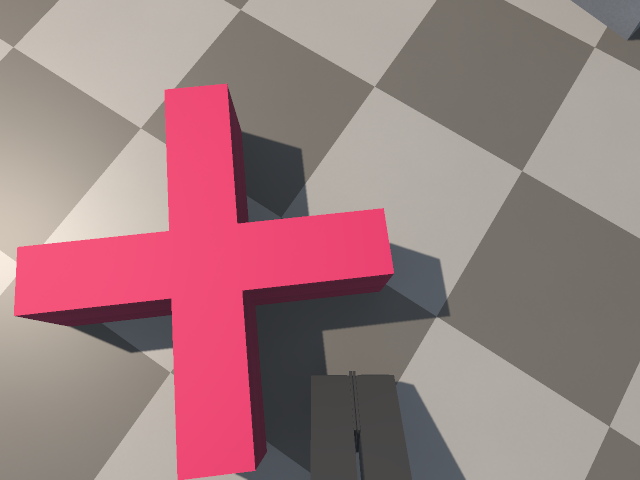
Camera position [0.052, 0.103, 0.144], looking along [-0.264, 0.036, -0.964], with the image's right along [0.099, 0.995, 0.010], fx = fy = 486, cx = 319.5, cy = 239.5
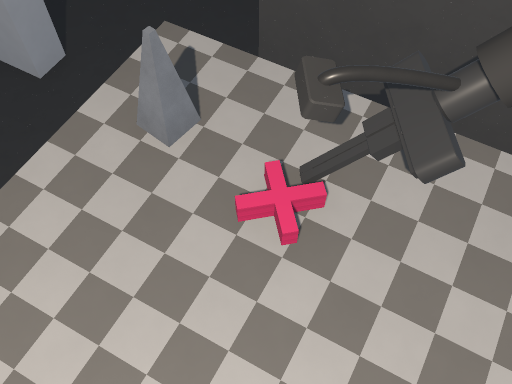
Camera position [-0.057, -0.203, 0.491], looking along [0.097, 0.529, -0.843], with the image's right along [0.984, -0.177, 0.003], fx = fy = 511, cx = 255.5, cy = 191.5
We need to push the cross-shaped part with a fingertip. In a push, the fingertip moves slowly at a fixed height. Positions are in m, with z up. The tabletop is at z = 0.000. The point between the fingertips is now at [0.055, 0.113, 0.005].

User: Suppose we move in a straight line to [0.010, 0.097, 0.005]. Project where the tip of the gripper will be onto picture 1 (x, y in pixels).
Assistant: [279, 231]

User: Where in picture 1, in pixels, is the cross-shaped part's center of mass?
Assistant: [215, 271]

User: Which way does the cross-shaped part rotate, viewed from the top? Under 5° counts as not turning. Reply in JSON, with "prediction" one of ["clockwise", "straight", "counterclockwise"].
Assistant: {"prediction": "counterclockwise"}

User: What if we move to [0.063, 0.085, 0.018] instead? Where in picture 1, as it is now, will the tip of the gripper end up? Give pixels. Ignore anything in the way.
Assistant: [245, 429]
